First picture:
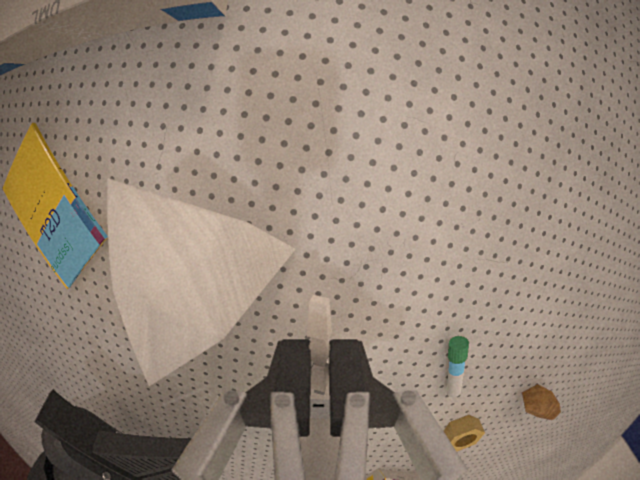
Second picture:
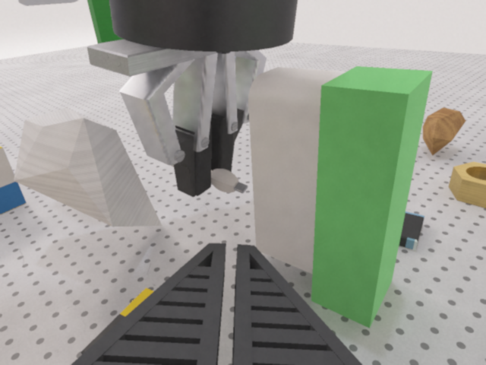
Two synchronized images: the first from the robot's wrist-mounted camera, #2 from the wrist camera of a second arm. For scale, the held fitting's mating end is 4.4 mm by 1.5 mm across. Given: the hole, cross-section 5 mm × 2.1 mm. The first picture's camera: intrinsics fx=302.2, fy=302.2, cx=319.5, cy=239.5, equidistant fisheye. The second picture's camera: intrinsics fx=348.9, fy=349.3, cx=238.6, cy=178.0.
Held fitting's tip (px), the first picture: (319, 392)
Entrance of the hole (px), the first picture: (318, 405)
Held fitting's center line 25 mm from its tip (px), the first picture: (319, 354)
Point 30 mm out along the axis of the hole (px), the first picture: (321, 357)
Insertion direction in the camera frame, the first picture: [-0.04, 0.93, 0.36]
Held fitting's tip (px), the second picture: (245, 189)
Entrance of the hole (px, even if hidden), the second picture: (265, 199)
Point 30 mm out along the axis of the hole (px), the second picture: (213, 182)
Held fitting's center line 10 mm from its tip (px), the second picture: (227, 182)
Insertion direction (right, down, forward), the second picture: [0.80, 0.24, -0.55]
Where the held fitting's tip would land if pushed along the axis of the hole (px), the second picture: (265, 196)
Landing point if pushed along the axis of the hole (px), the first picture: (318, 408)
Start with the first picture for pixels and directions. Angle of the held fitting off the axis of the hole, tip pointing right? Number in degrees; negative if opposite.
2
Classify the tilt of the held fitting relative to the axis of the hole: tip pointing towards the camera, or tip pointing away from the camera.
Away
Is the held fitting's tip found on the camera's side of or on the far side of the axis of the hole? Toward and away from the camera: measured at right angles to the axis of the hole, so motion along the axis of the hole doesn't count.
Camera's side
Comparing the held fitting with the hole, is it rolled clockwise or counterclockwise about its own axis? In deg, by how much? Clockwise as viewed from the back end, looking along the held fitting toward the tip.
Can't tell exactly from this view: probably between 33° clockwise and 5° clockwise. A closer look or another angle would help.
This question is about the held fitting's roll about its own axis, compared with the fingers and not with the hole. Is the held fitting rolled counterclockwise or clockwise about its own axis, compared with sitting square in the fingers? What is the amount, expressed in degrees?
Can't tell exactly from this view: somewhere between 26° clockwise and 2° counterclockwise. I'd look again from closer, or from another side.
